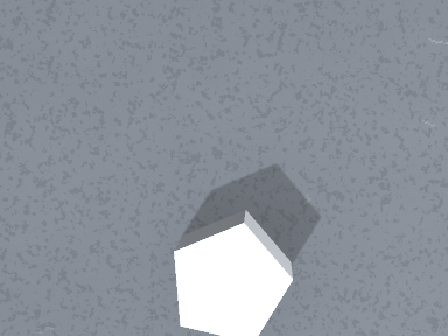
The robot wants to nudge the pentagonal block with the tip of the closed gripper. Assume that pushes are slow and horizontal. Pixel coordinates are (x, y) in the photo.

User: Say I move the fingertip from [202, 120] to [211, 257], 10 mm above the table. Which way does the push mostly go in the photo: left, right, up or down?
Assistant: down

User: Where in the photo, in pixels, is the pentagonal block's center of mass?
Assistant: [230, 275]

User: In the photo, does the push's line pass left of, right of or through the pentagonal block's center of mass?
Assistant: Left of it

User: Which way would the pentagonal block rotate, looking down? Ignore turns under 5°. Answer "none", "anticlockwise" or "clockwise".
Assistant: anticlockwise
